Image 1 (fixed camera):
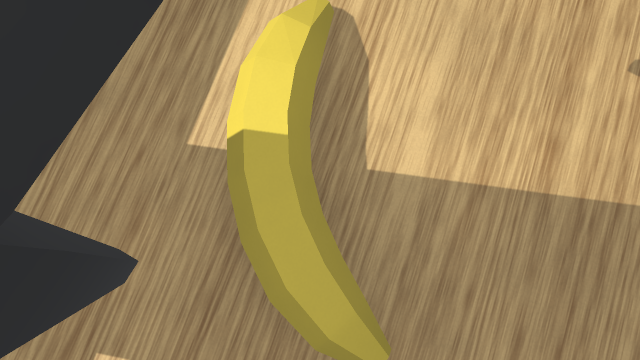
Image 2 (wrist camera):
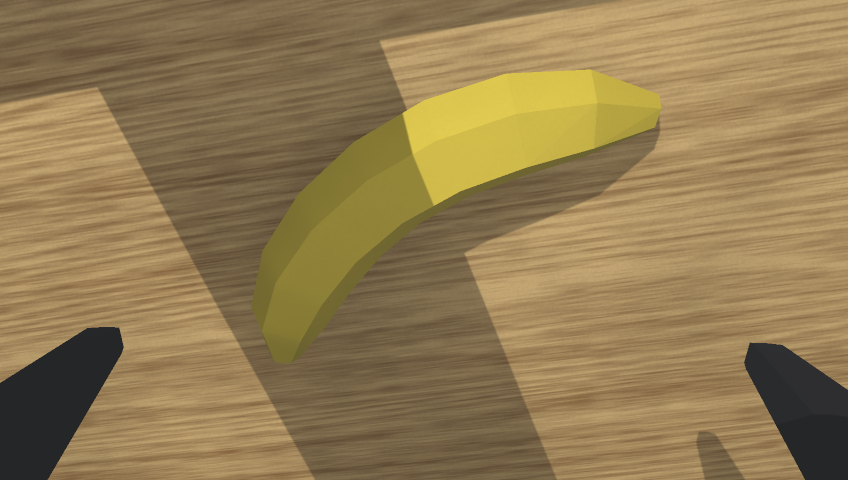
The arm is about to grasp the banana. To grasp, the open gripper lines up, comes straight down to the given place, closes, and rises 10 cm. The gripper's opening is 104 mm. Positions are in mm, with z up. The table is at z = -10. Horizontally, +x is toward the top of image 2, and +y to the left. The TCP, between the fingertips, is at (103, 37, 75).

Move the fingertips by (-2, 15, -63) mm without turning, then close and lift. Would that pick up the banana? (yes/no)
no
